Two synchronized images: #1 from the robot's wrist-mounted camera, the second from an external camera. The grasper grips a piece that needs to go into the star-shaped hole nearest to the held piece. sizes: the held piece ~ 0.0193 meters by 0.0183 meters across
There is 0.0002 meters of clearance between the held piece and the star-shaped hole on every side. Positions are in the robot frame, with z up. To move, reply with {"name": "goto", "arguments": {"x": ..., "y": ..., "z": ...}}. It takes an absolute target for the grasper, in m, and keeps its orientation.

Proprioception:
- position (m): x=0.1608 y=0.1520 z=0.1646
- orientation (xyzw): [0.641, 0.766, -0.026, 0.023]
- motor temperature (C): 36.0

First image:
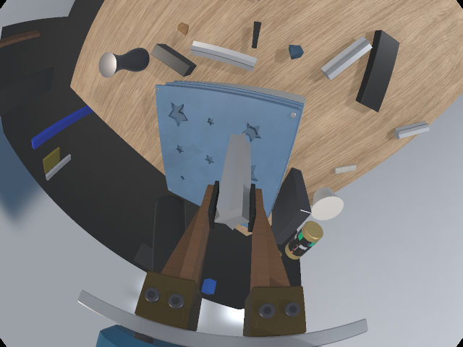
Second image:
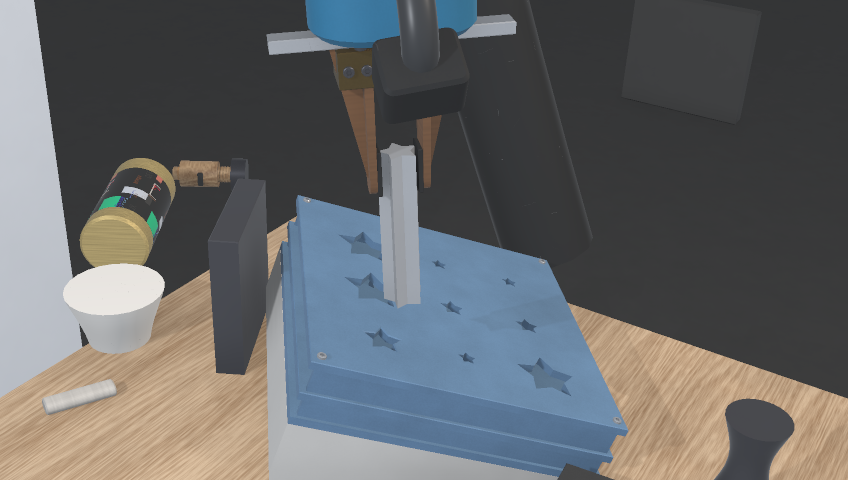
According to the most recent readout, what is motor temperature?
36.0 C
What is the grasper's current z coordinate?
0.1646
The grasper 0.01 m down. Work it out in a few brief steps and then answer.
Now at x=0.1608 y=0.1520 z=0.1646
Move by x=0.0000 y=0.0000 z=-0.0100
x: 0.1608 + 0.0000 = 0.1608
y: 0.1520 + 0.0000 = 0.1520
z: 0.1646 - 0.0100 = 0.1546
Final answer: {"name": "goto", "arguments": {"x": 0.1608, "y": 0.1520, "z": 0.1546}}
